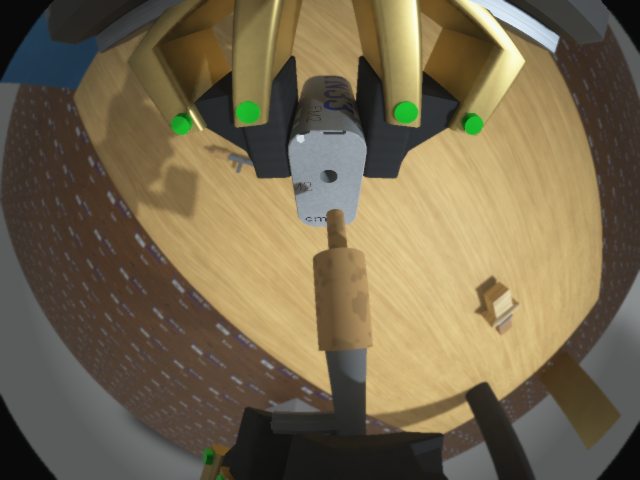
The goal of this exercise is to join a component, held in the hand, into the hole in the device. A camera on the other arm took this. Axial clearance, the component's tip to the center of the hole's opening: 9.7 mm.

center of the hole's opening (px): (328, 176)
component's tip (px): (334, 213)
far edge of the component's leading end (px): (334, 218)
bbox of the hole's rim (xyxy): [319, 169, 337, 182]
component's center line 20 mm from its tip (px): (343, 314)
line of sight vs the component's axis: 58°
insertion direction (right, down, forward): [0.00, -0.85, 0.53]
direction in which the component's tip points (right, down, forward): [-0.06, -0.89, 0.45]
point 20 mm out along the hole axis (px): (329, 256)
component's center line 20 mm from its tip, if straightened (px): (336, 313)
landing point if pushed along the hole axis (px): (334, 180)
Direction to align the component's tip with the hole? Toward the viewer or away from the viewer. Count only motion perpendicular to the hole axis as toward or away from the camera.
toward
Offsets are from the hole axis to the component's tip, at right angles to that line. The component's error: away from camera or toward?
Away from the camera.
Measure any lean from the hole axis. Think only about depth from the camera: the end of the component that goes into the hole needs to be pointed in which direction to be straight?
Away from the camera
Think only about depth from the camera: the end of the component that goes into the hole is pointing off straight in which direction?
Toward the camera
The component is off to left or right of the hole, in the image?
Right
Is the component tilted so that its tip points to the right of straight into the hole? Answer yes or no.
no
